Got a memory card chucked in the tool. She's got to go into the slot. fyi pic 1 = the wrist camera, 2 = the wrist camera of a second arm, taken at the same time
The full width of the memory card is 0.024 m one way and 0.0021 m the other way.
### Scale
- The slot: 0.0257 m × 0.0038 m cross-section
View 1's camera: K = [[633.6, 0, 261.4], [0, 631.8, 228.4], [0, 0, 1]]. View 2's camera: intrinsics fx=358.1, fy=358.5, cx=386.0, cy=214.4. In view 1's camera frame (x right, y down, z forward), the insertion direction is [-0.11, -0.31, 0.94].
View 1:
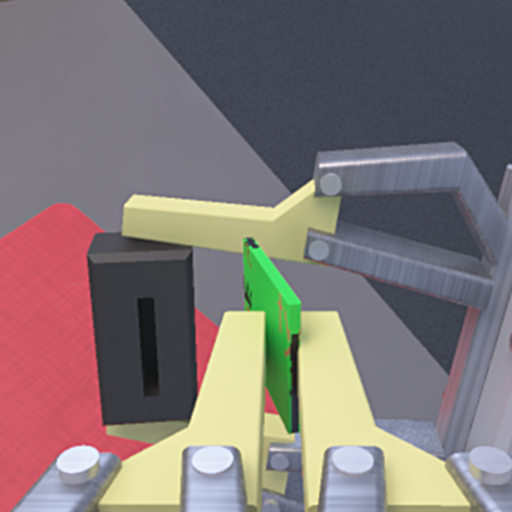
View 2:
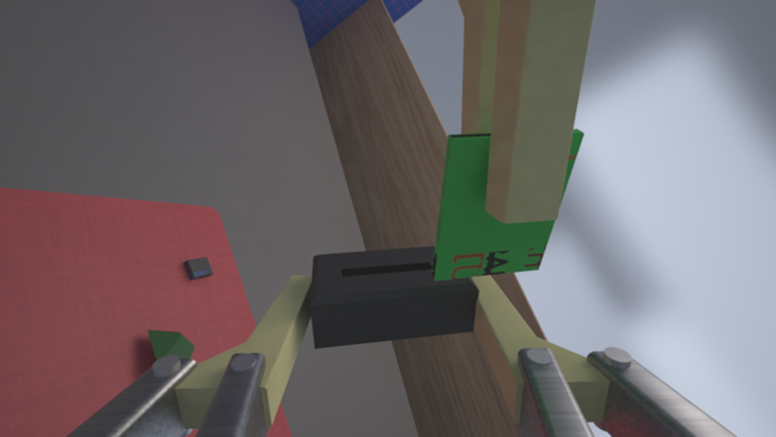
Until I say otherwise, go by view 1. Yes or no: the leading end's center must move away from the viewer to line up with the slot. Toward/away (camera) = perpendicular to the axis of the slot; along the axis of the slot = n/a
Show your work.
View 1: leading end at (249, 291), slot at (148, 348)
View 2: leading end at (485, 272), slot at (387, 269)
Let g be the gap along the axis, d the offset away from view 1's camera, and s the offset to the right in view 1
s ≈ 22.2 mm
In view 1 it looks -13.0 mm out along the axis: 0.48 g + 0.87 d - 0.13 s = -13.0
In view 2 it looks -0.7 mm out along the axis: 0.83 g - 0.09 d - 0.56 s = -0.7
Solving: g = 12.1 mm, d = -18.3 mm
Answer: Yes

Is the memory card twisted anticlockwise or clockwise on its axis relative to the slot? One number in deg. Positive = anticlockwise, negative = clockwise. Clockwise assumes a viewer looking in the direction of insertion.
1

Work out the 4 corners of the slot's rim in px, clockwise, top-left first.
(136, 298), (153, 297), (159, 395), (143, 397)

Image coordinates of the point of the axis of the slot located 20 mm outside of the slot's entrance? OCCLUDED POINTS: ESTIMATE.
(143, 397)

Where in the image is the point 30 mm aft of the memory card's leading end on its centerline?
(291, 365)

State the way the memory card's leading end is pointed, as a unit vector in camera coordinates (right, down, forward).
[-0.25, -0.31, 0.92]

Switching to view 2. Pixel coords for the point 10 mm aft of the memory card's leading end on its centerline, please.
(493, 236)

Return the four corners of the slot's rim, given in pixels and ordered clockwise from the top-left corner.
(341, 269), (429, 262), (433, 269), (341, 276)

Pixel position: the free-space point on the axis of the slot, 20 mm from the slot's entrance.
(387, 204)

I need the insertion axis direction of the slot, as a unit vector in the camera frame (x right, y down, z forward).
[0.00, 0.90, 0.43]

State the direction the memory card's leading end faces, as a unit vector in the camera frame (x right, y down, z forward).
[-0.02, 0.83, 0.55]

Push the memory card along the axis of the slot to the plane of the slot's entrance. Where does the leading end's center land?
(479, 316)

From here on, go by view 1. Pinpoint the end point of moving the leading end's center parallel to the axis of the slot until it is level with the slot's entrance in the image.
(243, 269)

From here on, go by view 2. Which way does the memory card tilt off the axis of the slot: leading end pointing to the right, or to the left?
Left

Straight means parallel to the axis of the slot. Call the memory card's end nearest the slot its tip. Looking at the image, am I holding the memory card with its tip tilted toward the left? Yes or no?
Yes

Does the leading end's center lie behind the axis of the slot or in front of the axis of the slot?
In front
